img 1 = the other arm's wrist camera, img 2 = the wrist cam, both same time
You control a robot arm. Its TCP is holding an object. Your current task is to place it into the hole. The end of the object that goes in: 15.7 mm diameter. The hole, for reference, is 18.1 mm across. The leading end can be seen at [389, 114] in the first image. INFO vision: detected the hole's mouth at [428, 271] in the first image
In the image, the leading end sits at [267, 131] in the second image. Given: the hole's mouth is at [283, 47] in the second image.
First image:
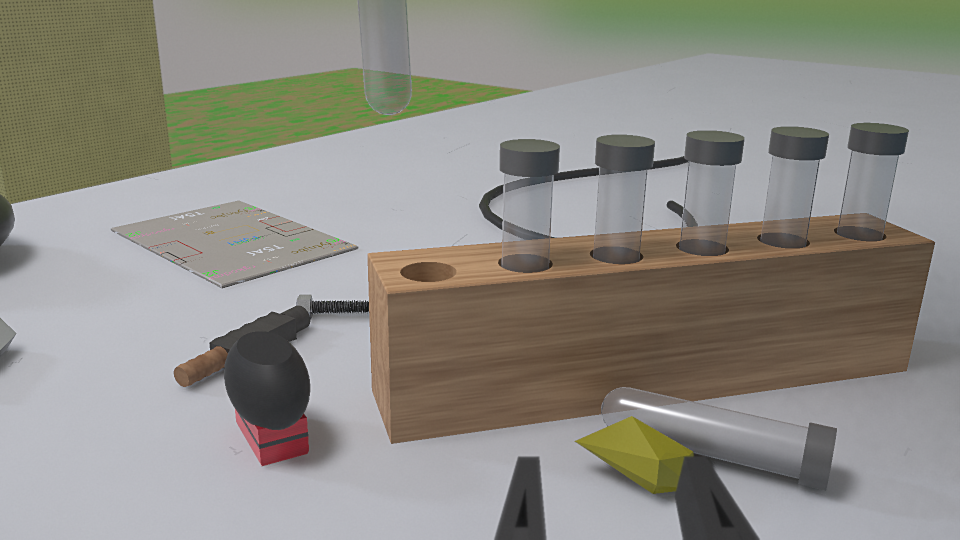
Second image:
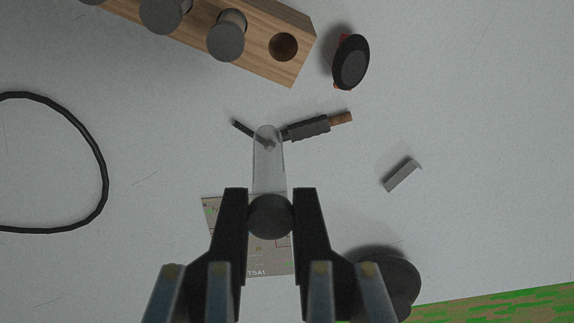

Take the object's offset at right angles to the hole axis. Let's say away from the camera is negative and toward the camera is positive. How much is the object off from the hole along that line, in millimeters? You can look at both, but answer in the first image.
-32.9 mm

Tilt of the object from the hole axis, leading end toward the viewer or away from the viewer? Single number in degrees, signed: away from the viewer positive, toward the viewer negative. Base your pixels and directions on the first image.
-1

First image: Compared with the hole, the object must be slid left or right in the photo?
Right

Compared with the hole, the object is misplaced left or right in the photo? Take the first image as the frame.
Left

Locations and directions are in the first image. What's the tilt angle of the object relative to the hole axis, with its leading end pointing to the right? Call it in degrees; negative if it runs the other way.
3
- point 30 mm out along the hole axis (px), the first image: [428, 180]
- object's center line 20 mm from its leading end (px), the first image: [385, 53]
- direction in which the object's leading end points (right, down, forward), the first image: [0.03, 0.94, 0.35]
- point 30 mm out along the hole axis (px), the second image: [284, 64]
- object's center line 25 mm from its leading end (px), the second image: [268, 157]
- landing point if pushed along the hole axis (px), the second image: [267, 98]
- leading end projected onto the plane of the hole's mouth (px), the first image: [392, 238]
